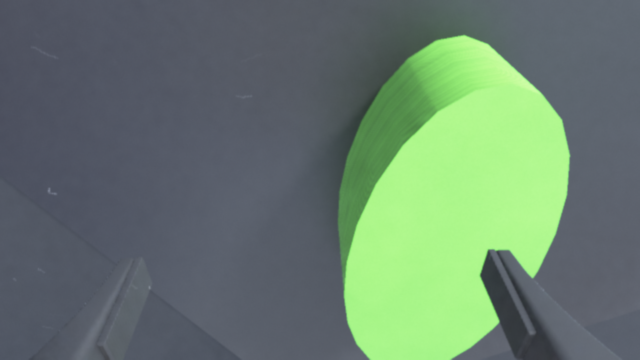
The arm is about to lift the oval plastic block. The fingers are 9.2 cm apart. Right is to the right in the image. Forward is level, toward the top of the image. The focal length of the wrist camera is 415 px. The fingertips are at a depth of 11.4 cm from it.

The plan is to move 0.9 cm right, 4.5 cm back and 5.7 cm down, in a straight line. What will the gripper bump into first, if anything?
The oval plastic block

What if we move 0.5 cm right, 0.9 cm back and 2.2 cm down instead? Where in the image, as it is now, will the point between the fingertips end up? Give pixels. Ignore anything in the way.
[330, 233]

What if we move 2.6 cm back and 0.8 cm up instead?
[317, 346]

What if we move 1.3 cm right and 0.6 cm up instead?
[364, 282]

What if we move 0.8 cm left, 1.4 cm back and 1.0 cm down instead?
[289, 273]

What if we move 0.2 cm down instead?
[316, 259]

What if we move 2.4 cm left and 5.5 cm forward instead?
[194, 76]

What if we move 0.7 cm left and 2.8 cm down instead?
[292, 201]

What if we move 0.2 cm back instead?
[316, 270]
